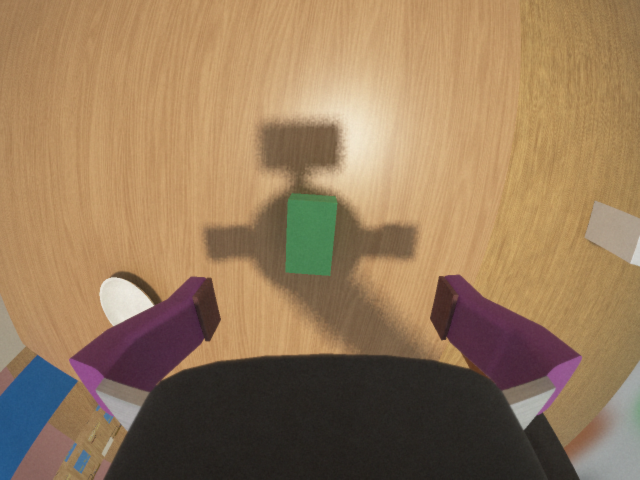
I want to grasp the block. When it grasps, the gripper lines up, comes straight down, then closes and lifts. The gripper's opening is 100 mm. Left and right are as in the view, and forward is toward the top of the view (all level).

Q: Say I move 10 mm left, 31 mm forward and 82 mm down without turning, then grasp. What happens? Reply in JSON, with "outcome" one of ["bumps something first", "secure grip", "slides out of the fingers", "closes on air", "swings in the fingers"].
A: {"outcome": "secure grip"}

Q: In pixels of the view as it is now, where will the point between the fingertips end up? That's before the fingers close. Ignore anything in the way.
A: (310, 195)

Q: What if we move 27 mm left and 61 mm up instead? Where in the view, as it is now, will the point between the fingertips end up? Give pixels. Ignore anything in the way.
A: (223, 418)

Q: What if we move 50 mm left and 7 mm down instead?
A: (221, 290)

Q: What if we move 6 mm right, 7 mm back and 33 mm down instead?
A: (336, 280)

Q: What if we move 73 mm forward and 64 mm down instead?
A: (325, 132)
